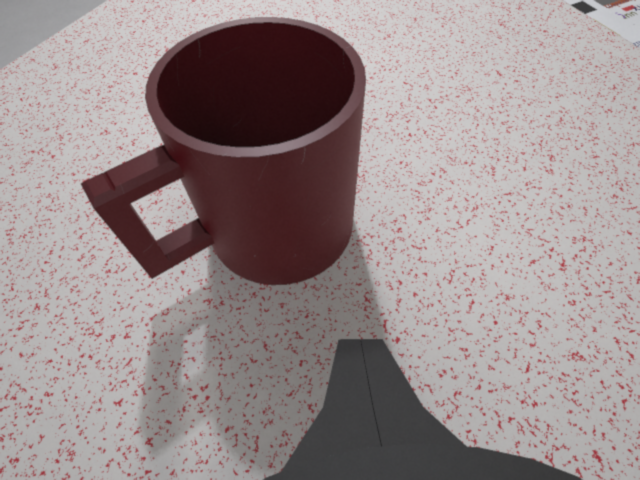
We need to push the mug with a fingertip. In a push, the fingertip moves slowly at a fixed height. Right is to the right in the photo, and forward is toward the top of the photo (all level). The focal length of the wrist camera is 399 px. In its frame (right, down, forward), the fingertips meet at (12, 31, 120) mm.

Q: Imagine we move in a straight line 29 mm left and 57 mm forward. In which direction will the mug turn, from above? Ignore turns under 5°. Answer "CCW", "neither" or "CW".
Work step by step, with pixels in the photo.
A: The push goes from (360, 344) to (274, 196).
In the photo, it goes mostly up.
The center of mass is at (260, 179). Projected to the push's height, it's at (257, 167).
The push's line passes through the center of mass.
Pushing up, through the center of mass, slides it with almost no turn.
Answer: neither
